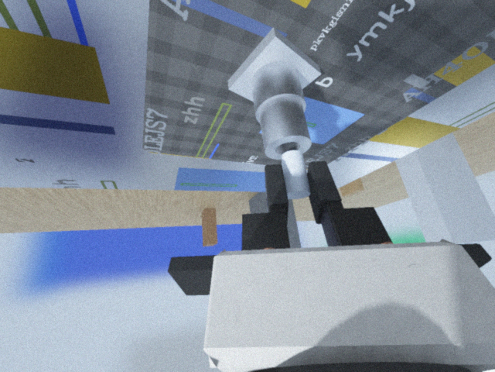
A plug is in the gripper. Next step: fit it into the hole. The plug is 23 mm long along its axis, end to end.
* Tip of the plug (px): (291, 155)
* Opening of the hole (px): (287, 148)
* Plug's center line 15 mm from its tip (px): (295, 180)
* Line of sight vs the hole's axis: 62°
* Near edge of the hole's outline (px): (286, 142)
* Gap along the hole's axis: 2.9 mm

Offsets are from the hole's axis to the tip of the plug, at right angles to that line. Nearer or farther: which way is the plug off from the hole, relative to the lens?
Farther

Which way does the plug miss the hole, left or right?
right

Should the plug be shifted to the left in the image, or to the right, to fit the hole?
It should be shifted to the left.
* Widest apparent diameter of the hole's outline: 26 px
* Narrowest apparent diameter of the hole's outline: 12 px
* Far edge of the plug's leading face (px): (292, 159)
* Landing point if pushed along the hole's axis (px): (290, 150)

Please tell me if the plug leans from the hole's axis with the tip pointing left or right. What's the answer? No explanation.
Right

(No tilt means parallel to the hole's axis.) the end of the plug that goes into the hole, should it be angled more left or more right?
left
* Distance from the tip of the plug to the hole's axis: 3.7 mm
